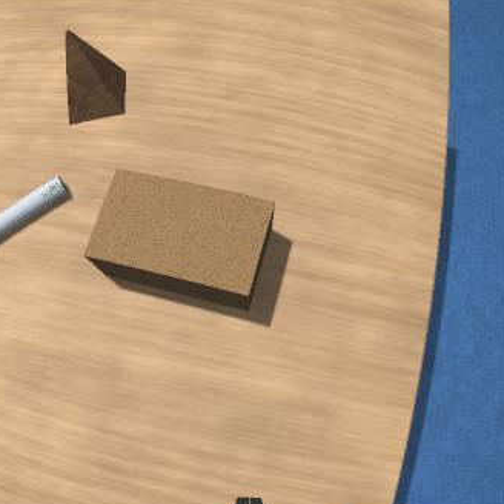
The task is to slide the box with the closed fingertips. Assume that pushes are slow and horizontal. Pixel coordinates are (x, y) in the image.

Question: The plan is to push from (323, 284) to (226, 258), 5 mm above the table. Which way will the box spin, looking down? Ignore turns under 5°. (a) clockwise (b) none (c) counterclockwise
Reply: b

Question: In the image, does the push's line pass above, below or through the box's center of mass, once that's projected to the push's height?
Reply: Through it

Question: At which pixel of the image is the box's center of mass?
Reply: (183, 239)
